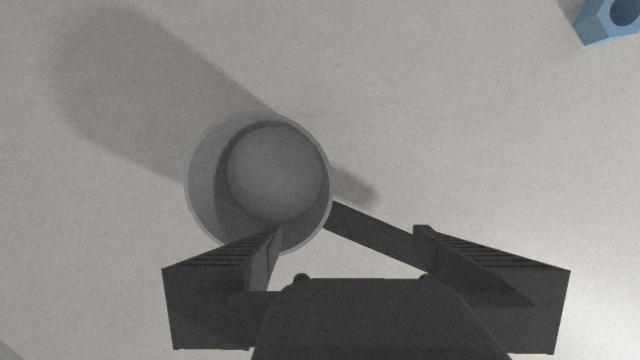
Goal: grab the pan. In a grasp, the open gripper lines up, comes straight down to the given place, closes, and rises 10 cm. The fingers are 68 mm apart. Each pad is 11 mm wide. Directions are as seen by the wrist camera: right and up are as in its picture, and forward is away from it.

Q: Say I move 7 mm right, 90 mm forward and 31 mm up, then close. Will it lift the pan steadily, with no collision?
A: Yes

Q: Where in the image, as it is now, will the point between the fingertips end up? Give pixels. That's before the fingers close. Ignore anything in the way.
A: [343, 178]

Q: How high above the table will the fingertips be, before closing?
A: 32 mm

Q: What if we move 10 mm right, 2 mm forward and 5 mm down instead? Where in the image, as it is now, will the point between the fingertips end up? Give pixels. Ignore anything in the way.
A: [365, 246]
